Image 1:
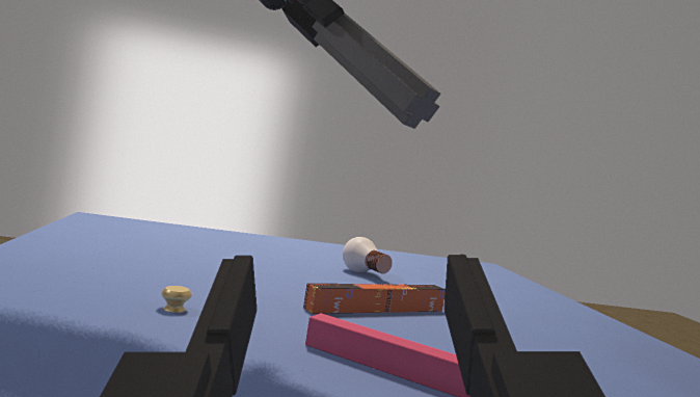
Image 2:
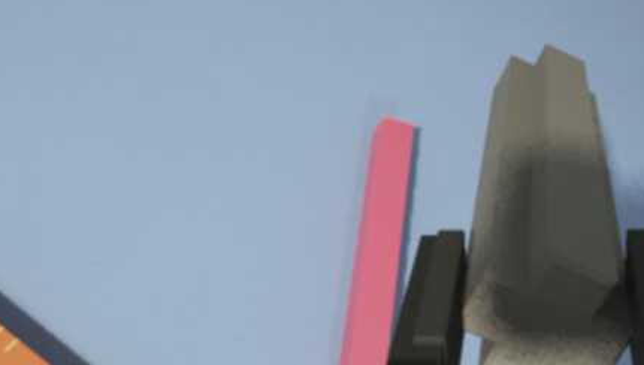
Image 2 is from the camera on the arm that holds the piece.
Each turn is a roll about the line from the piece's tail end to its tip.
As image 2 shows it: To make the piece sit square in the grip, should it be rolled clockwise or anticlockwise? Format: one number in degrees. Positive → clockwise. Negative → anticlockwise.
-27

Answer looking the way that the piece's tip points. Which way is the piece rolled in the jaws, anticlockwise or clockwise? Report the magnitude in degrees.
27 degrees clockwise

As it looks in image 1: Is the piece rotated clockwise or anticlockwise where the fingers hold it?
anticlockwise

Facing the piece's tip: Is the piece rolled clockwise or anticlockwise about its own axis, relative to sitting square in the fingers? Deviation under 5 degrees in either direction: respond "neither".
anticlockwise
